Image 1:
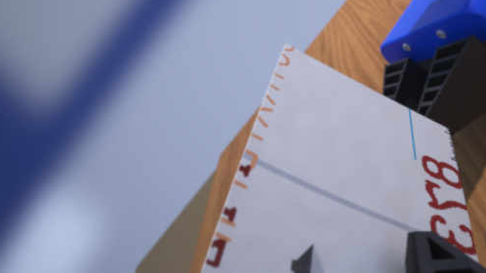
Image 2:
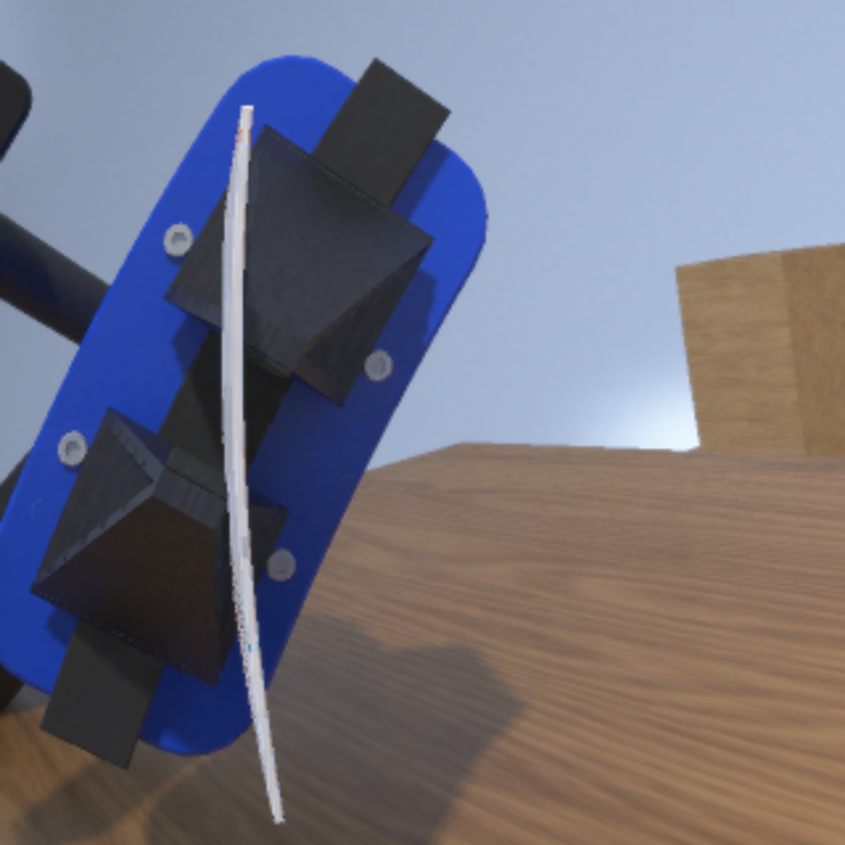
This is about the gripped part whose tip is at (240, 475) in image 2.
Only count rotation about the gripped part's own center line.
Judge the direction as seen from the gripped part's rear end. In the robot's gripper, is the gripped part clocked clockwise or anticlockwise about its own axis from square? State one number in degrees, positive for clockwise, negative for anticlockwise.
31

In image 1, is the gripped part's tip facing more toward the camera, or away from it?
Away
